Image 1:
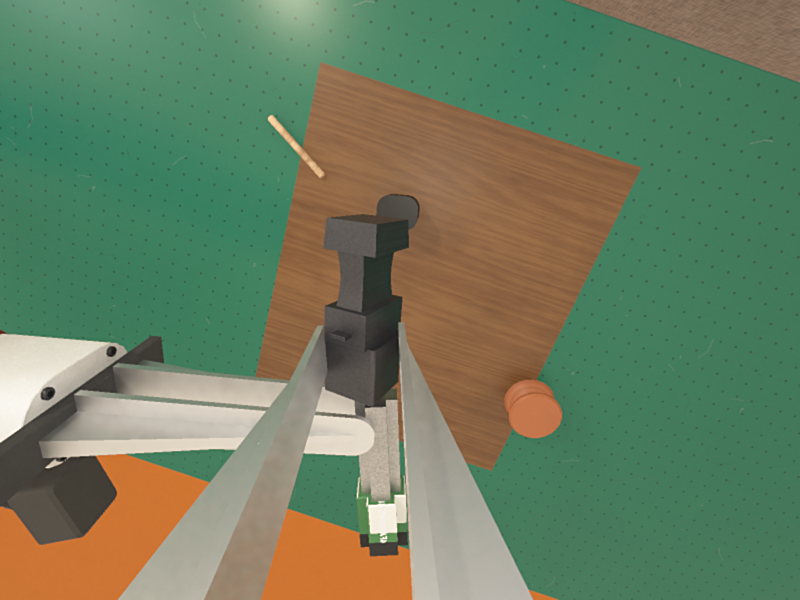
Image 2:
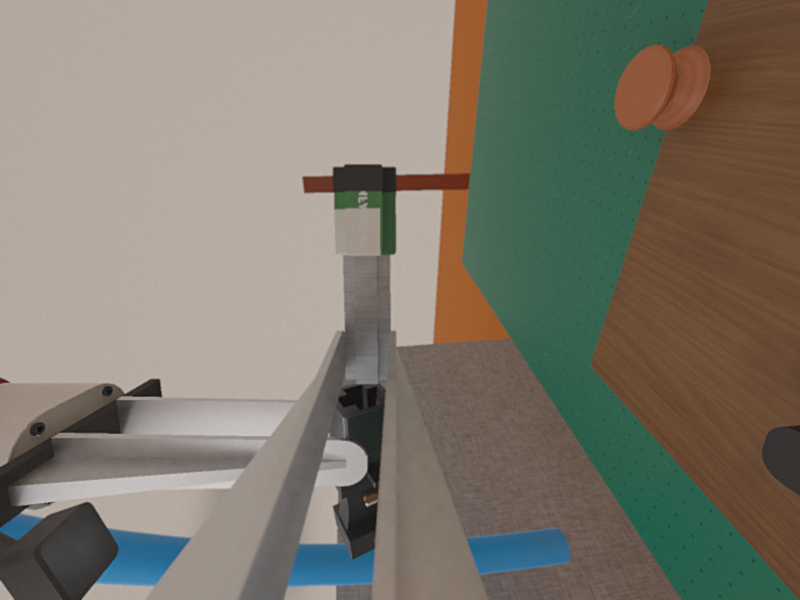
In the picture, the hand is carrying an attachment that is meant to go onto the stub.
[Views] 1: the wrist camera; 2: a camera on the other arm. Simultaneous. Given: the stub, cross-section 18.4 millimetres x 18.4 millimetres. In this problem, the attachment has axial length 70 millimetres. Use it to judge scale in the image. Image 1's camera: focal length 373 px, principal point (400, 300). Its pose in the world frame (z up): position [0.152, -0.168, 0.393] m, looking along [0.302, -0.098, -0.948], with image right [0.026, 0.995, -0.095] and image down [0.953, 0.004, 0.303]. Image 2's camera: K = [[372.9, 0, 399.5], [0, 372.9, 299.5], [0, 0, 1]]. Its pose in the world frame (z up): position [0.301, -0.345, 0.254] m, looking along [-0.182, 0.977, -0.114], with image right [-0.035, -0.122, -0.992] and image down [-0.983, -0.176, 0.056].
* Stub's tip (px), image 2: (369, 375)
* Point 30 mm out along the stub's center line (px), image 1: (372, 332)

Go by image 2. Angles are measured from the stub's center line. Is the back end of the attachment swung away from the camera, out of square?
Yes

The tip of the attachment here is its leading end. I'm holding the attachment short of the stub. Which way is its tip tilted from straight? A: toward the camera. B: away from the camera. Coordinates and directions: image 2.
A
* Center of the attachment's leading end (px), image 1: (362, 385)

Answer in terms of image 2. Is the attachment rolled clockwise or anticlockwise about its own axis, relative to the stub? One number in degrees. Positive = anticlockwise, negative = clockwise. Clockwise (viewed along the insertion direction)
-29

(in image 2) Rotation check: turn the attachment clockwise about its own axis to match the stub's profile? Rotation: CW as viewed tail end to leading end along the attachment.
No
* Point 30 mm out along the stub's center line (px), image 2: (370, 440)
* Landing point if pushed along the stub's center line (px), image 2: (360, 380)
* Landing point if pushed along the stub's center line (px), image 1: (363, 399)
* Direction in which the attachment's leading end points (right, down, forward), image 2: [-0.02, -0.96, -0.27]
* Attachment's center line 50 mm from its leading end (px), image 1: (367, 270)

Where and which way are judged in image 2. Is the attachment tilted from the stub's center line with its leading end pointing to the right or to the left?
Left

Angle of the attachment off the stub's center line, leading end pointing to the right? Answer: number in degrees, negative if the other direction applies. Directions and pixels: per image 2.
-2
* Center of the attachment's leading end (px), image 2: (361, 396)
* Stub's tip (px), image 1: (376, 394)

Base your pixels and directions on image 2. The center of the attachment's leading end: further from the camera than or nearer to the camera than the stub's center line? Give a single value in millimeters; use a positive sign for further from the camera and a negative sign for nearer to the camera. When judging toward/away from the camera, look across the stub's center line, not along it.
-5.0

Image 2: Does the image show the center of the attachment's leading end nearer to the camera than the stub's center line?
Yes
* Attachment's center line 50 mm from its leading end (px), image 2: (366, 495)

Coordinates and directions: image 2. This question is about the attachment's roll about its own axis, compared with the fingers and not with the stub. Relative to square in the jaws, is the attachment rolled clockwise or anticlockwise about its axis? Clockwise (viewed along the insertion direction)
Clockwise

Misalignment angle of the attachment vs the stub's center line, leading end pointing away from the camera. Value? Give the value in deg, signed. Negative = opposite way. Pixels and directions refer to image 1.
-1
